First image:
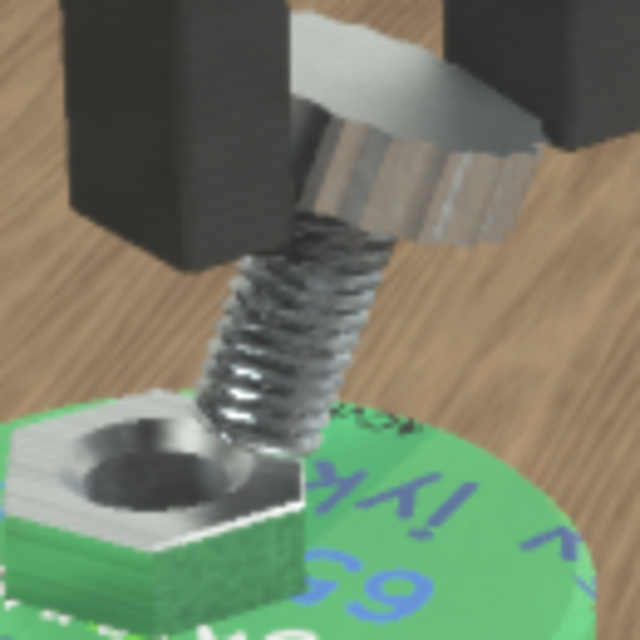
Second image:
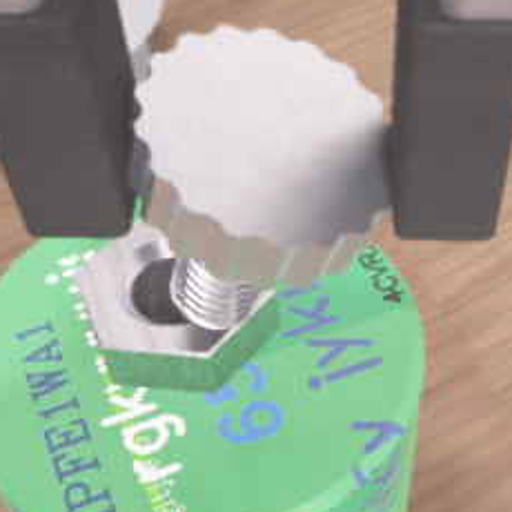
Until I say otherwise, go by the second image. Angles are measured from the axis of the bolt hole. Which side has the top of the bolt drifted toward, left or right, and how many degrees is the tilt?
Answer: Right, 15.9°

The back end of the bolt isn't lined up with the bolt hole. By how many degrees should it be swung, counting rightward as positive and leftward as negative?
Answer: -15.9°

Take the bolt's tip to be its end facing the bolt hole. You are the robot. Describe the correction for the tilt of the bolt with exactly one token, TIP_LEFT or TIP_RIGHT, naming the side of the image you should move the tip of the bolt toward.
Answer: TIP_RIGHT

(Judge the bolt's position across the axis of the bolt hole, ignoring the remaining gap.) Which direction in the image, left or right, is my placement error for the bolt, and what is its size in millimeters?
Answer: Right, 4.9 mm

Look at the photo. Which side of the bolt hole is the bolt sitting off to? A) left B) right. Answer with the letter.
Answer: B

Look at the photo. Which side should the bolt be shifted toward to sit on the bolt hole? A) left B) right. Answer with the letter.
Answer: A

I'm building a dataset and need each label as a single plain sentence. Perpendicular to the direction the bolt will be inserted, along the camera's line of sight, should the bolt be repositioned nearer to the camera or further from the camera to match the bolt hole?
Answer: It should be repositioned further from the camera.

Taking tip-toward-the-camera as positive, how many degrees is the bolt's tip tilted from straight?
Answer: -12.9 degrees

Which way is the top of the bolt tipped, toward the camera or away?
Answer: toward

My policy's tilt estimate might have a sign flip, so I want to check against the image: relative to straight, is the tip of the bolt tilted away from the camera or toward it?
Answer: The tip is tilted away from the camera.
